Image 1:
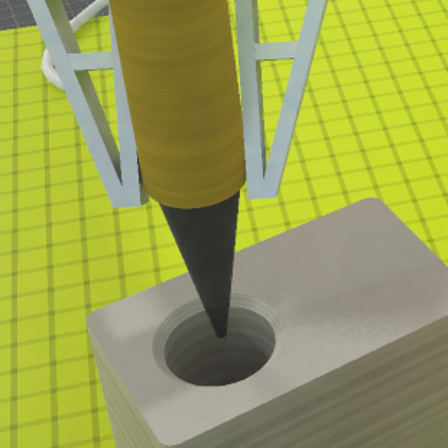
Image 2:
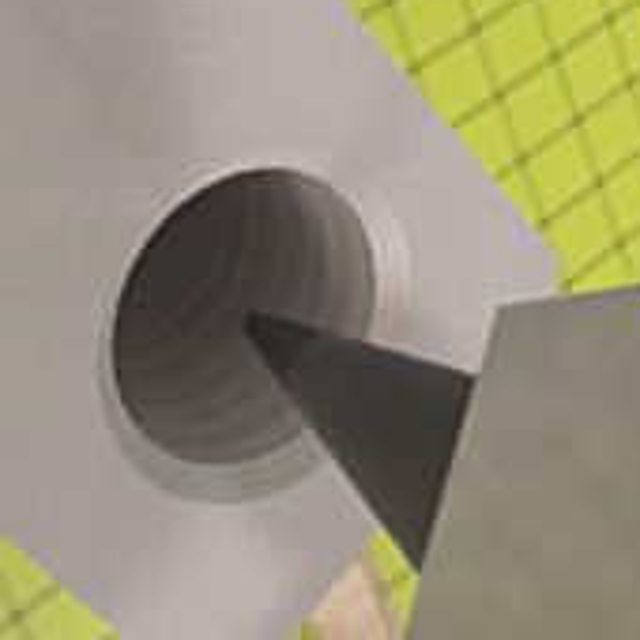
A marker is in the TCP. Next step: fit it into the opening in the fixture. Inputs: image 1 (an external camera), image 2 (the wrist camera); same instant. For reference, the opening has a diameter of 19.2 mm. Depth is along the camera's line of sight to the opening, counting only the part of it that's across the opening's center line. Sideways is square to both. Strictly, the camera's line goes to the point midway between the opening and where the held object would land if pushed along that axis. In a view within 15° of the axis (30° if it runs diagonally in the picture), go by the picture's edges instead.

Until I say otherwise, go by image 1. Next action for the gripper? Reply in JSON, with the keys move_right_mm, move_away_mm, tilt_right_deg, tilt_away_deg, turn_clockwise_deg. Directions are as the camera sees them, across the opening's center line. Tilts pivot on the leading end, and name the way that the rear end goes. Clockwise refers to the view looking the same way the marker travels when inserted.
{"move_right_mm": -0.5, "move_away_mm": -0.6, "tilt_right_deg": 0, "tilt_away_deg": 0, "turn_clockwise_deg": 0}
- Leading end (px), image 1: (221, 334)
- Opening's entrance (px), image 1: (218, 338)
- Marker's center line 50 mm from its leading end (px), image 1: (183, 95)
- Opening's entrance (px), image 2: (262, 325)
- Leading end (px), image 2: (253, 324)
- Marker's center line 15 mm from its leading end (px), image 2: (381, 415)
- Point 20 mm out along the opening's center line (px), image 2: (441, 451)
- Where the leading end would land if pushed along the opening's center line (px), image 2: (252, 323)
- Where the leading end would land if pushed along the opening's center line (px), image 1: (221, 335)
